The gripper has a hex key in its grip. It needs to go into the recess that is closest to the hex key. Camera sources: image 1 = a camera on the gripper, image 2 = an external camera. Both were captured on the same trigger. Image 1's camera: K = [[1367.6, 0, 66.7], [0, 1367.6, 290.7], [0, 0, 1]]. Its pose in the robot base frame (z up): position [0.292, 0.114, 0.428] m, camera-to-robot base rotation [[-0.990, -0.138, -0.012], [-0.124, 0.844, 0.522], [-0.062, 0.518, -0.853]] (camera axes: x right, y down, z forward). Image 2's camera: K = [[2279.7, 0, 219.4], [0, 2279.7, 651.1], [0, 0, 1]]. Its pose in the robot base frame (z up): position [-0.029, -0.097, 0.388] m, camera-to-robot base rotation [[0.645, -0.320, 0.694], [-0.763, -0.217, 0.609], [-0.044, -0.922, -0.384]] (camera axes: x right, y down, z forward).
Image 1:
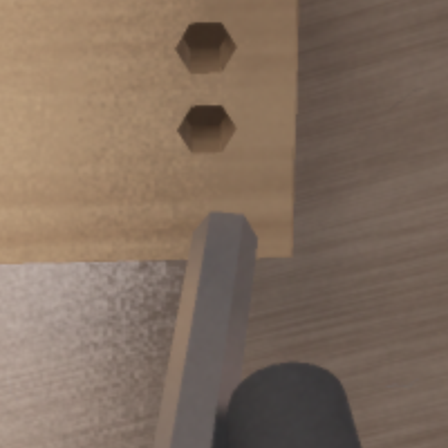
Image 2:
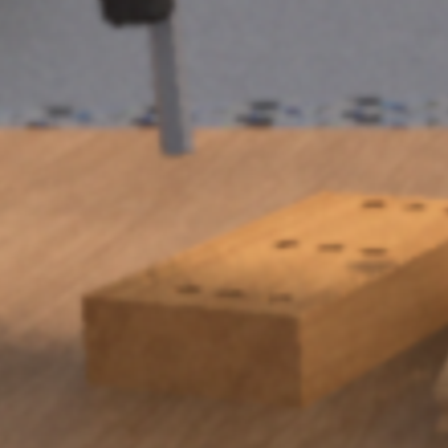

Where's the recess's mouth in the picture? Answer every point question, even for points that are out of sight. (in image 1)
(206, 129)

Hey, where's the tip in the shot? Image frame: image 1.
(225, 233)

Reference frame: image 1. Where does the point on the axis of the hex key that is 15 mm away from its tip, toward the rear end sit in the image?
(209, 336)

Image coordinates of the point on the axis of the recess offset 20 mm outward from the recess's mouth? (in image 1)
(212, 214)

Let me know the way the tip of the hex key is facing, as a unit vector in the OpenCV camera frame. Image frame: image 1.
[0.18, -0.63, 0.76]

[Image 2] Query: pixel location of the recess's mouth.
(186, 289)

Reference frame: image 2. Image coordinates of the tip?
(177, 156)

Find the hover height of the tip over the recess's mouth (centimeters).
2.45

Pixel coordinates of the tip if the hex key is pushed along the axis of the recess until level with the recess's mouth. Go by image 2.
(184, 291)

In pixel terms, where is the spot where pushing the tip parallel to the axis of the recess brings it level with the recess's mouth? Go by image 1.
(217, 125)

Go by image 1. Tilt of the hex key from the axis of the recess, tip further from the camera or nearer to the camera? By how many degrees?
8° nearer

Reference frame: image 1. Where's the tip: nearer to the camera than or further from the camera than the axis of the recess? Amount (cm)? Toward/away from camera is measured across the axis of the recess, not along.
0.03 cm nearer

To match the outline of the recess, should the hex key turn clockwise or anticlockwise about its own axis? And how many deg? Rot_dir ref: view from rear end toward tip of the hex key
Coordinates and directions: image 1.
4° anticlockwise

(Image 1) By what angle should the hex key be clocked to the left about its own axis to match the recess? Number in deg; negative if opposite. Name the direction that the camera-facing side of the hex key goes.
4

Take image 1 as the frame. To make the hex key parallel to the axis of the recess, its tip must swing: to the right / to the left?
Left

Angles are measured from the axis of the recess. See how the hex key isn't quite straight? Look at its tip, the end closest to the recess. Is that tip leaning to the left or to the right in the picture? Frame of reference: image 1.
Right

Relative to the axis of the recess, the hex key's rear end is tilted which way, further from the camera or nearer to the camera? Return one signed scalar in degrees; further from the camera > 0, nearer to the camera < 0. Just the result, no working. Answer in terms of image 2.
10
